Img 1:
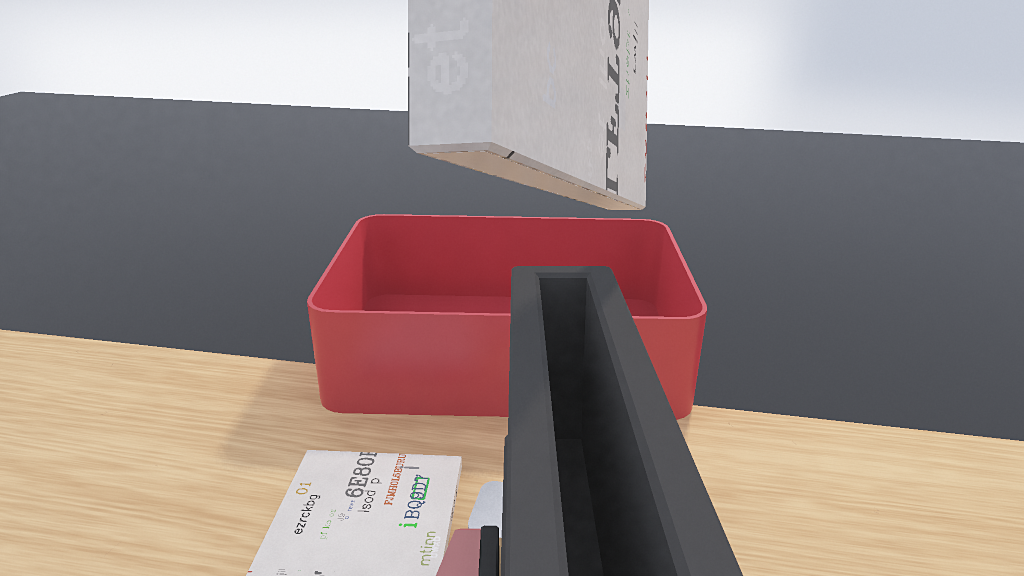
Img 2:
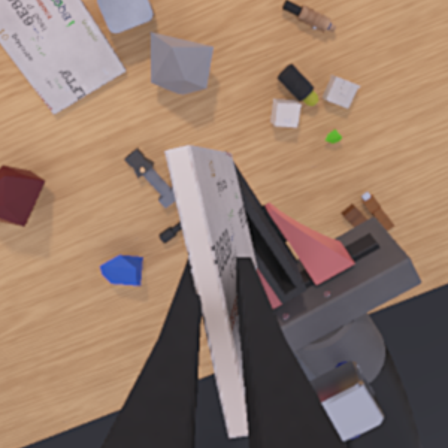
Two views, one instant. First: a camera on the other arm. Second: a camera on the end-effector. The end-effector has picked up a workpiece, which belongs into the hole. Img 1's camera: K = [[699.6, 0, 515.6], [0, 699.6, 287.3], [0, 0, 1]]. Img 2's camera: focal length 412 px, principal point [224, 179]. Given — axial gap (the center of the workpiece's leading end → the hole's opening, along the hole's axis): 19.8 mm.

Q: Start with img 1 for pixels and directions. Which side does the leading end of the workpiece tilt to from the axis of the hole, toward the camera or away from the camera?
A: Toward
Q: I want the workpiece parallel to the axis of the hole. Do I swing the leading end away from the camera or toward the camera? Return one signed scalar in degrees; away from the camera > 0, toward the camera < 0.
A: 16.0
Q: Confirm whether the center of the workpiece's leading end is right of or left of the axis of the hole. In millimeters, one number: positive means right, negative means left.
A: -2.2
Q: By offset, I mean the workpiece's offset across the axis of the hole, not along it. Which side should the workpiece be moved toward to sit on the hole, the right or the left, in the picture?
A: right
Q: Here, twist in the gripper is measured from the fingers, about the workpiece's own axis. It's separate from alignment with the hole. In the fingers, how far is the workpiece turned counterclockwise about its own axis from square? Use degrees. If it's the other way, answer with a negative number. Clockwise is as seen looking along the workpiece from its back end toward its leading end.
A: 13.9
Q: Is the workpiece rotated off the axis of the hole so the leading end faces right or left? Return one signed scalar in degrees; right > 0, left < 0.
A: 1.1
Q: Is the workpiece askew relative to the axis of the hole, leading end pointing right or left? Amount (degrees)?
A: 1.1° right
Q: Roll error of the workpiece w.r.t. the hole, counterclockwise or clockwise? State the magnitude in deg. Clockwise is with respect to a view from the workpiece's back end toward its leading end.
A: 18.9° clockwise
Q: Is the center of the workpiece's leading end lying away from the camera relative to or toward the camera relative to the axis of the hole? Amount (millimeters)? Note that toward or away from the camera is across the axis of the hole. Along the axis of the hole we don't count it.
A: 18.6 mm away
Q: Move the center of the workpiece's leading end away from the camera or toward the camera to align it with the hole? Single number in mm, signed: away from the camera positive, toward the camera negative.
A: -18.6
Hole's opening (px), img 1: [584, 379]
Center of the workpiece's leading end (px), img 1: [573, 192]
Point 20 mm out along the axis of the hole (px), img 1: [590, 222]
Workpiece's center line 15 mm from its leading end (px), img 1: [574, 84]
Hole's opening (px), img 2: [256, 239]
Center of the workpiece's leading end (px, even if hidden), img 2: [241, 229]
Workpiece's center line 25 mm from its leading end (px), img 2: [237, 237]
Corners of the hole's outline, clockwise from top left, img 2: [212, 187], [224, 179], [296, 288], [284, 295]
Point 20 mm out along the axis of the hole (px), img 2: [259, 254]
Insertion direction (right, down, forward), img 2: [-0.02, -0.28, 0.96]
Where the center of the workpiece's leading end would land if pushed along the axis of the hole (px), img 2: [239, 216]
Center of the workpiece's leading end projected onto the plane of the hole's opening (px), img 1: [570, 323]
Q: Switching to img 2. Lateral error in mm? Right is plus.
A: -7.2 mm
